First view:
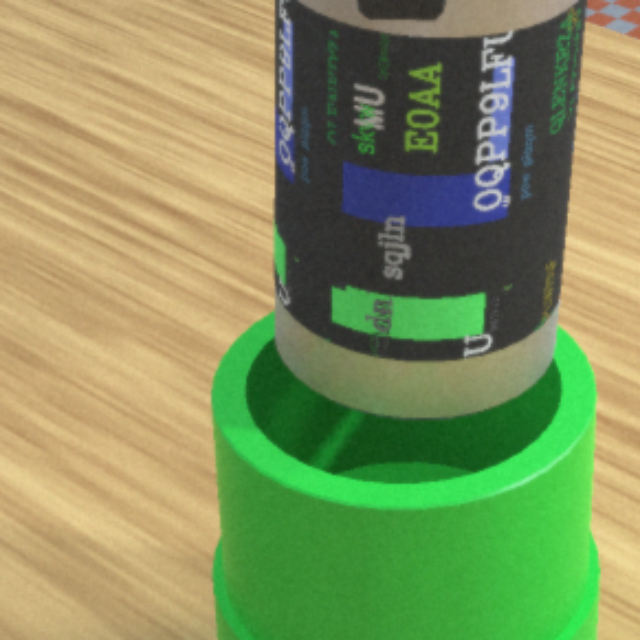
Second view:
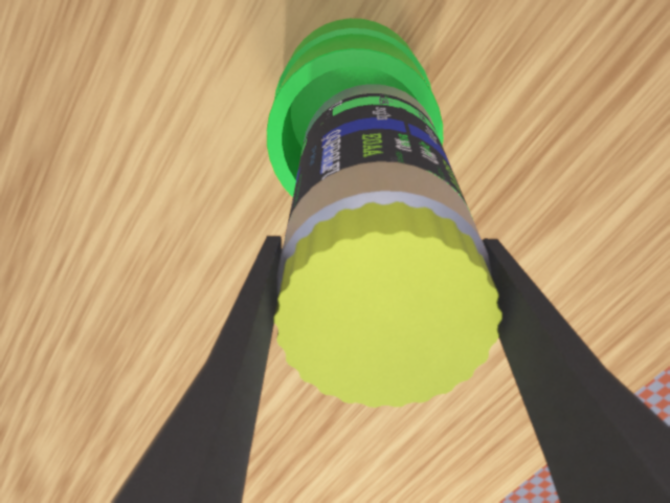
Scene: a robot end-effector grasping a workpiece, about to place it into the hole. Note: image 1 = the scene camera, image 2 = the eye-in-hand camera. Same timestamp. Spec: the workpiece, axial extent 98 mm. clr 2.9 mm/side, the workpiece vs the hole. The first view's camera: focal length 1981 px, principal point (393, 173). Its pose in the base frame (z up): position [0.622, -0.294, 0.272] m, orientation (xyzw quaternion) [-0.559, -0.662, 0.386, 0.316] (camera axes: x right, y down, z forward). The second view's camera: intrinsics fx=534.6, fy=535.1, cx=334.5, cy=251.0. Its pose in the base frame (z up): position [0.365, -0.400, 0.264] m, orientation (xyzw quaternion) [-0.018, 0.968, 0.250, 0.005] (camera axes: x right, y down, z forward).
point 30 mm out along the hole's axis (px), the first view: (401, 229)
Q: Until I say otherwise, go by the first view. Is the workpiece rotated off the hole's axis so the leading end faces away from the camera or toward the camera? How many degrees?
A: away, 0.5°
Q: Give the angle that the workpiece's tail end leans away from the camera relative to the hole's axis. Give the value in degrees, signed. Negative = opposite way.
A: -0.5
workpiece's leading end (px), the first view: (414, 341)
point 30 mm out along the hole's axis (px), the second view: (355, 172)
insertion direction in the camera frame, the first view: [0.01, 0.87, 0.50]
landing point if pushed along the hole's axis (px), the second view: (369, 145)
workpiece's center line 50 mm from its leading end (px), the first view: (427, 76)
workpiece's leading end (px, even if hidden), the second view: (370, 149)
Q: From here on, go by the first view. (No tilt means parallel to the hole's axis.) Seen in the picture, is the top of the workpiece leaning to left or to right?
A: right
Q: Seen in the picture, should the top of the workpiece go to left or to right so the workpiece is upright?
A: left
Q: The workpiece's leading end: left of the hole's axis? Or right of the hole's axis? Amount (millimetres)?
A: right, 2 mm
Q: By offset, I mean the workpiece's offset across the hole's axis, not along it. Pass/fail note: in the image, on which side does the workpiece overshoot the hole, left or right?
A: Right
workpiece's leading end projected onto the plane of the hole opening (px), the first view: (414, 364)
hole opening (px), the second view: (354, 142)
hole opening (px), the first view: (403, 383)
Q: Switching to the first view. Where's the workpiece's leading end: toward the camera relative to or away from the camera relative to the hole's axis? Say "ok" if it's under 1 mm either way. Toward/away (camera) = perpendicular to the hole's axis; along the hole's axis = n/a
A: away
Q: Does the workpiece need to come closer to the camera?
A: Yes.
